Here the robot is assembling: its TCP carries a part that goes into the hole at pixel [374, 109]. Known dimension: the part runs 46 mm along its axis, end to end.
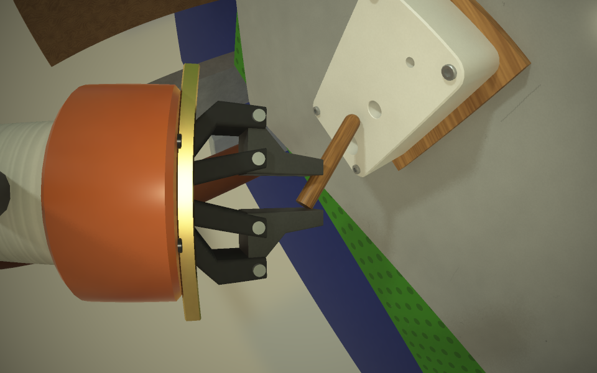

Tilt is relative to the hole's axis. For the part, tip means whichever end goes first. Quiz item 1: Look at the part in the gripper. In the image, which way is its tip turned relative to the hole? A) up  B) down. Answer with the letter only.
A
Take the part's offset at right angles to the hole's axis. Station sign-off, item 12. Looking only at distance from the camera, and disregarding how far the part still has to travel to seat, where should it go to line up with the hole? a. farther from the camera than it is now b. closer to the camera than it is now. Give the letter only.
b
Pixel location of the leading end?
(355,116)
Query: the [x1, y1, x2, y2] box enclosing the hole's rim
[367, 100, 381, 118]
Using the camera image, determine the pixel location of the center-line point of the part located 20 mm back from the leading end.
(334,152)
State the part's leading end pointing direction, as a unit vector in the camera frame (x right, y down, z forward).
[0.50, -0.84, 0.19]
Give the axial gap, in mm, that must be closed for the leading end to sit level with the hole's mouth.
1.7 mm
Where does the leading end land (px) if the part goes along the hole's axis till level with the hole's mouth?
(358,115)
